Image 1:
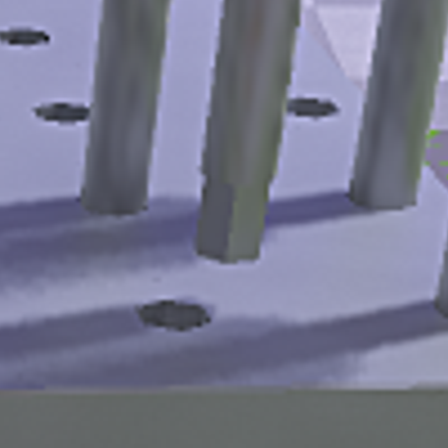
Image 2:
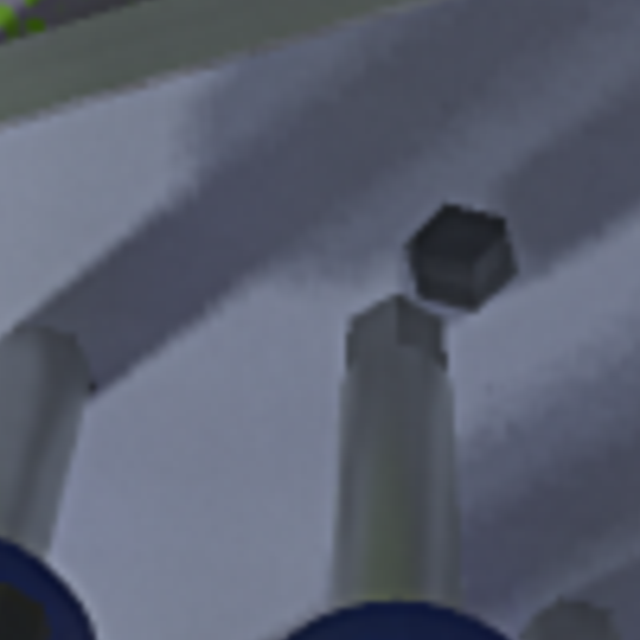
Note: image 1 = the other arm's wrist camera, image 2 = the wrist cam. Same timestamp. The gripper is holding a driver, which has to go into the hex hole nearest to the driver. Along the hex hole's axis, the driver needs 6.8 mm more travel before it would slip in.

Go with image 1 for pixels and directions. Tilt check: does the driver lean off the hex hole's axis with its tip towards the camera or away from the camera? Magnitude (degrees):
Towards, 2°
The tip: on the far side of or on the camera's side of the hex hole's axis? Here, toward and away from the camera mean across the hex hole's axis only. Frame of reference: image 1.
Far side
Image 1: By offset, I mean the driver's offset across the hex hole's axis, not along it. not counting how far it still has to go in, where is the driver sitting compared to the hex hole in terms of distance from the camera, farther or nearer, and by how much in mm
farther, 4.2 mm
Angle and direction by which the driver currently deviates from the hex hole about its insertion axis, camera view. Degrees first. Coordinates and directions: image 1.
16° clockwise
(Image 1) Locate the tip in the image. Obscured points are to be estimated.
(226, 253)
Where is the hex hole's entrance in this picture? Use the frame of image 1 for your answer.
(173, 315)
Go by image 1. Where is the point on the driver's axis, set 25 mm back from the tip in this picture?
(256, 47)
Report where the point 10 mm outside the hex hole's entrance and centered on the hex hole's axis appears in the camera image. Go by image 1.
(183, 237)
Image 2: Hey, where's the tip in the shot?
(396, 342)
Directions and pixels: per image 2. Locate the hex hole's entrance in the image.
(461, 258)
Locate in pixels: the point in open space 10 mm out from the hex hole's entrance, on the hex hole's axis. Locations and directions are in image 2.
(463, 307)
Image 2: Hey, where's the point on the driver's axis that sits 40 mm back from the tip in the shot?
(396, 603)
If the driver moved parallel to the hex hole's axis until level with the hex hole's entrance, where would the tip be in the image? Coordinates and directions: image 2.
(396, 309)
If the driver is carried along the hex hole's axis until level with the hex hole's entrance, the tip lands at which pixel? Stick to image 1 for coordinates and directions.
(218, 305)
